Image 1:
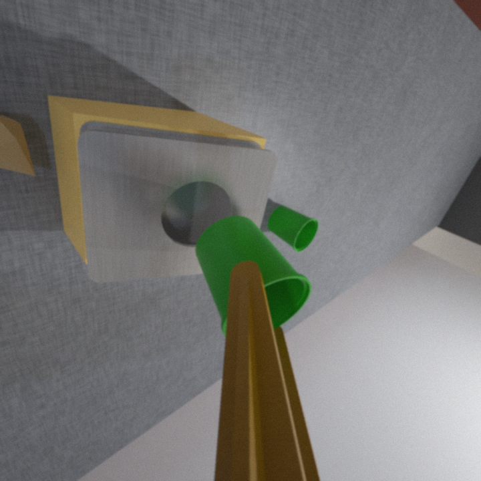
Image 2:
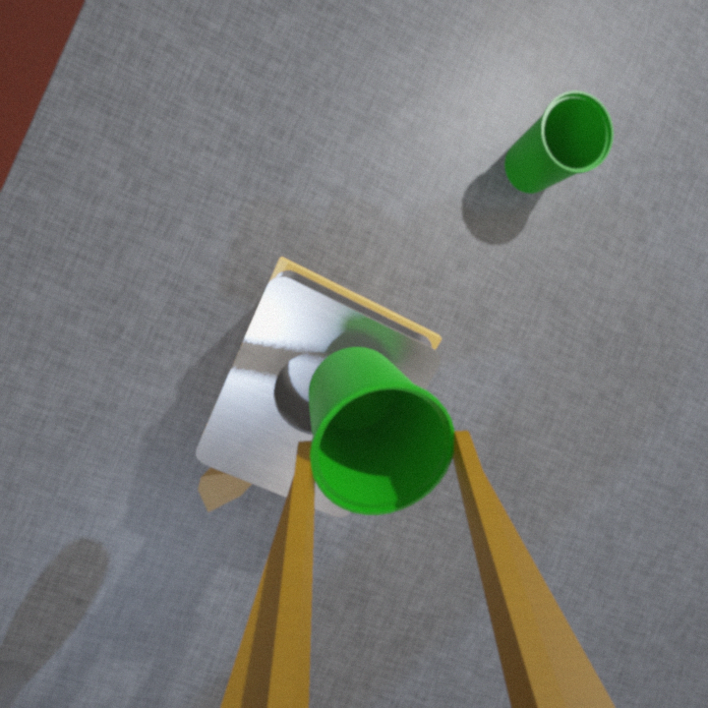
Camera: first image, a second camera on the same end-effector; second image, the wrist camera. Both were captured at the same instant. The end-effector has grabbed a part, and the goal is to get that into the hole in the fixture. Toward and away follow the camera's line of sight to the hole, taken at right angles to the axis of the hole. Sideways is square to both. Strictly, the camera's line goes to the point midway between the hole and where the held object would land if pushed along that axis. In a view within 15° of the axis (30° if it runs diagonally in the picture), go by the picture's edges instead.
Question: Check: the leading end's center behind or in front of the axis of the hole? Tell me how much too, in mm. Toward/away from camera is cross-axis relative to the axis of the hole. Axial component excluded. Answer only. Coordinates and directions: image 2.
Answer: 9 mm in front
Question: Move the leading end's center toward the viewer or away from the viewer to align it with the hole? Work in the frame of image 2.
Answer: Away
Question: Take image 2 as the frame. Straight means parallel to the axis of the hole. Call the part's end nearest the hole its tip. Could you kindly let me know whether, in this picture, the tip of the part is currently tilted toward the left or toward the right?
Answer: The tip is tilted toward the left.
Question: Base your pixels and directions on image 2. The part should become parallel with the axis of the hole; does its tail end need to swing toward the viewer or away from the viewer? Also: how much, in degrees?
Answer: 1 degree away
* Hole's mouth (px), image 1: (198, 216)
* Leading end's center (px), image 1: (227, 242)
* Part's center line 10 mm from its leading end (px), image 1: (235, 255)
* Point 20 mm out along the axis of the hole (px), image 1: (210, 235)
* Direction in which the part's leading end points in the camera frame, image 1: [-0.42, -0.65, 0.63]
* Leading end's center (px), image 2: (354, 390)
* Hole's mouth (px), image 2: (319, 395)
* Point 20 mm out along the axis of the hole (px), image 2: (315, 418)
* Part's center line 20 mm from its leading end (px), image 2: (365, 414)
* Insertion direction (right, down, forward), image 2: [-0.01, -0.33, 0.94]
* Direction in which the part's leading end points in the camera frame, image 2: [-0.20, -0.32, 0.93]
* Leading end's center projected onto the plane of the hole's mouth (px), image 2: (353, 378)
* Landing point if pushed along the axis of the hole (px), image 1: (219, 231)
